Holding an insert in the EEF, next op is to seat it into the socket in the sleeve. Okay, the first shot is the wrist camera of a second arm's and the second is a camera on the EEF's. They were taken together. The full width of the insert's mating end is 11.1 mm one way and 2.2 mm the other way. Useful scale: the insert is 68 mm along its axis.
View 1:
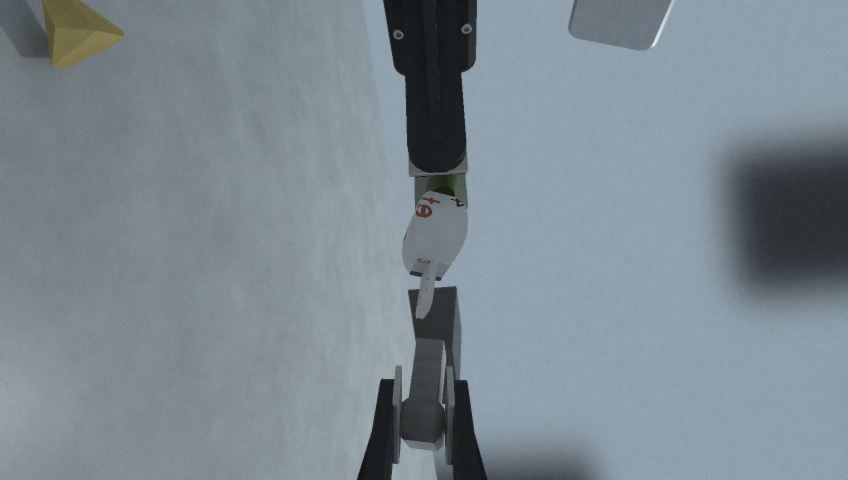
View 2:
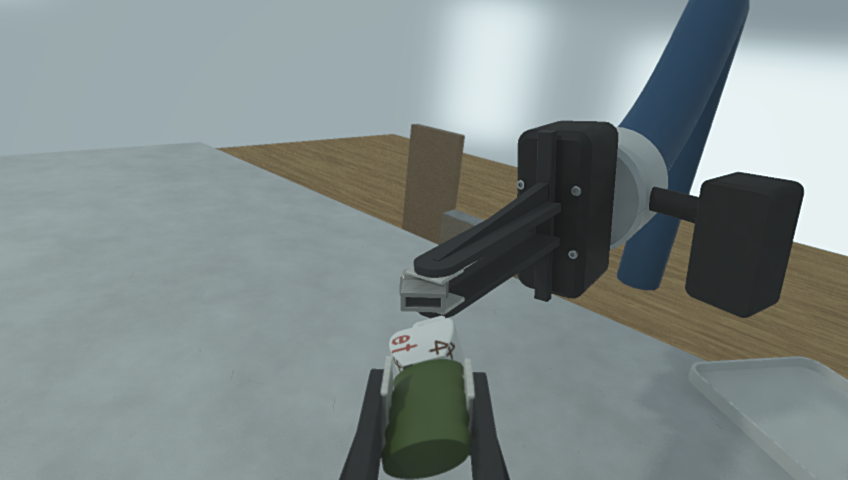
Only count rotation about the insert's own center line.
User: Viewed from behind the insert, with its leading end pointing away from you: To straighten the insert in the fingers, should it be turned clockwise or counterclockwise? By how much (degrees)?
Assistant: 18 degrees clockwise

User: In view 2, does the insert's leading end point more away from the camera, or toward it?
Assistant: Away

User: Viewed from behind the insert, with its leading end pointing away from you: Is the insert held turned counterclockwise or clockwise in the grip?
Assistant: Counterclockwise

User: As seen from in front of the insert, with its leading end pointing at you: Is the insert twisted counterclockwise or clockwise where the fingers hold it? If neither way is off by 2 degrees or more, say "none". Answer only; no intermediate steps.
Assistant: Clockwise

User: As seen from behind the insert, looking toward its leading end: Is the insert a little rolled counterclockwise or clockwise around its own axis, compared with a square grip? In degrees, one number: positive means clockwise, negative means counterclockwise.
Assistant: -18
